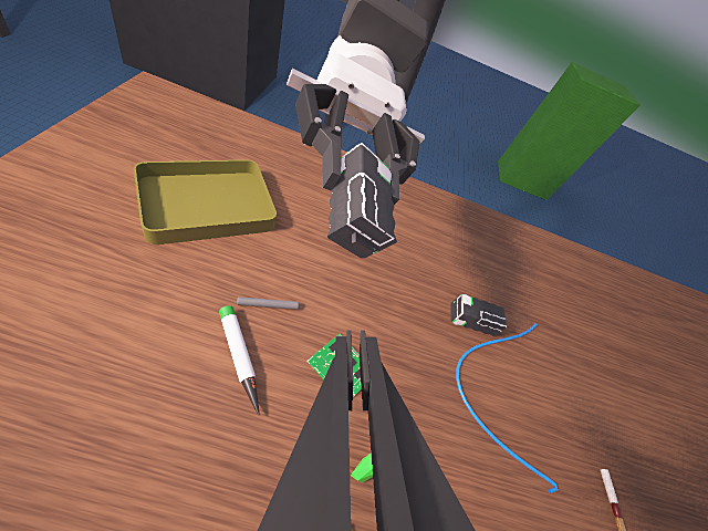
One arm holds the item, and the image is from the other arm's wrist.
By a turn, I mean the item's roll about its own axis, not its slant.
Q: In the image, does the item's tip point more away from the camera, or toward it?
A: Toward

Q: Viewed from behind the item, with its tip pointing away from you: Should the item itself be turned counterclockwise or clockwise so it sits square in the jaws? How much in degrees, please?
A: Clockwise, 19 deg
